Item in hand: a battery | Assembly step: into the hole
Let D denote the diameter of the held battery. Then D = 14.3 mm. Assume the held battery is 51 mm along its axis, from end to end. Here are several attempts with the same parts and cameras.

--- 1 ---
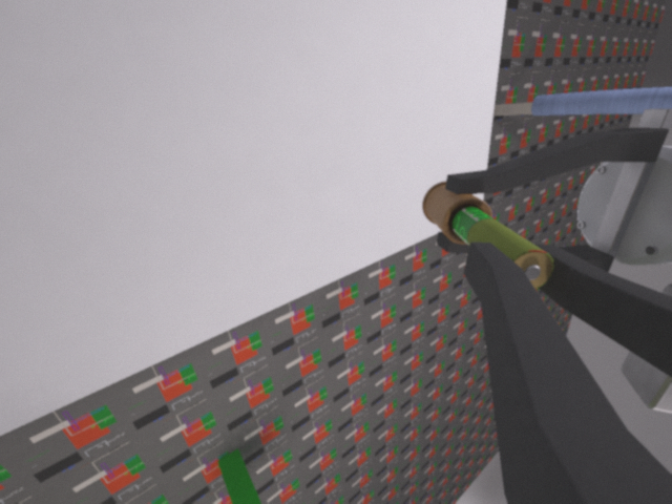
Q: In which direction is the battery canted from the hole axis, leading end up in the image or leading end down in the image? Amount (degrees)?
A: 0°

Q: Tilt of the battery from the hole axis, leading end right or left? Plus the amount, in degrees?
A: 0°

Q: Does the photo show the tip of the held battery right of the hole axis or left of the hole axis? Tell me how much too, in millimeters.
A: 0.0 mm

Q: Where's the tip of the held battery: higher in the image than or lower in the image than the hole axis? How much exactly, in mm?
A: 0.0 mm
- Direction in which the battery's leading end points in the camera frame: [0.02, -0.39, 0.92]

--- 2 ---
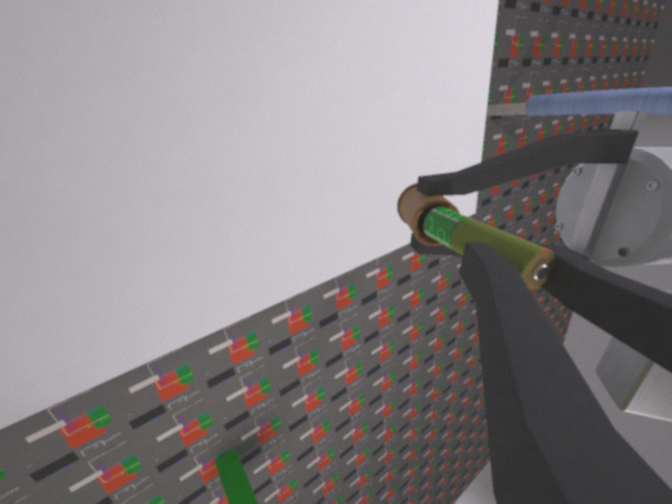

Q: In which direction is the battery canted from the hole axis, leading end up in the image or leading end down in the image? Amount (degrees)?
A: Up, 1°

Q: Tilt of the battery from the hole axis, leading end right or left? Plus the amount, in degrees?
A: Left, 22°

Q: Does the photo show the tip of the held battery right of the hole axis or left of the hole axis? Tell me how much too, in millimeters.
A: Left, 0.8 mm

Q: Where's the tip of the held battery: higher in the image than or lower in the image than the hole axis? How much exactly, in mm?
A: Higher, 1.6 mm
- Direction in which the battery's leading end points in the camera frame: [-0.34, -0.39, 0.85]

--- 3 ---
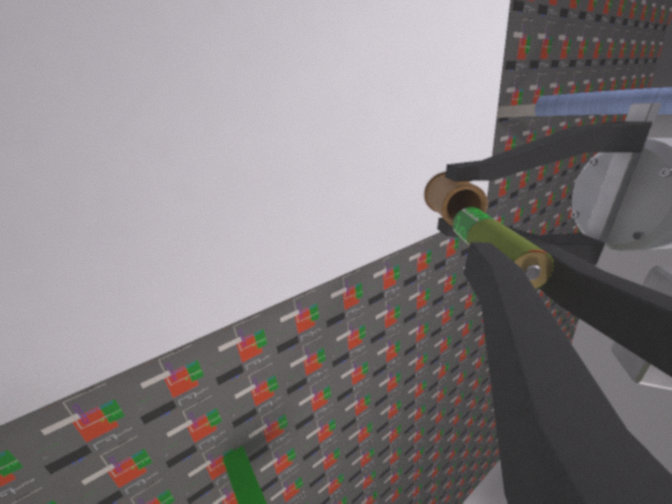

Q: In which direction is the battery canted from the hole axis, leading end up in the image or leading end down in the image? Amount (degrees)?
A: 0°

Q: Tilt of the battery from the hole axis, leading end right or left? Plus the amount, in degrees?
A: Left, 1°

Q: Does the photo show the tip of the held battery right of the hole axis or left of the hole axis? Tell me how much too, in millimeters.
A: Left, 3.4 mm

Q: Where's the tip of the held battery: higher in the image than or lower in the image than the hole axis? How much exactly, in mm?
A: Lower, 3.4 mm
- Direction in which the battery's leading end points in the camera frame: [0.02, -0.39, 0.92]

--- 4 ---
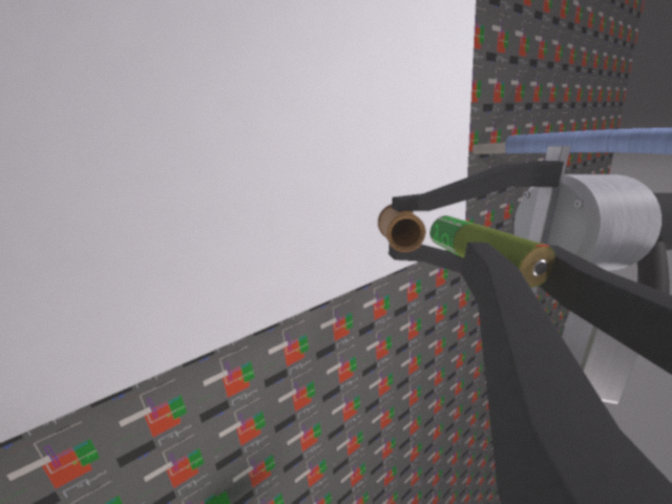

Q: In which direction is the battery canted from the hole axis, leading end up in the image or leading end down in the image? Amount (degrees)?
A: Up, 1°

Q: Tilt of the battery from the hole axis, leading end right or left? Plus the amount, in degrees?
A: Left, 16°

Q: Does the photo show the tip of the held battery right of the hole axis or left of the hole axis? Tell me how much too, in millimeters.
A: Right, 9.9 mm

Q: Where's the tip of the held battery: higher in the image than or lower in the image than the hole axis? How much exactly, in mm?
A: Higher, 8.8 mm
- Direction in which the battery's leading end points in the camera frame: [-0.25, -0.29, 0.92]
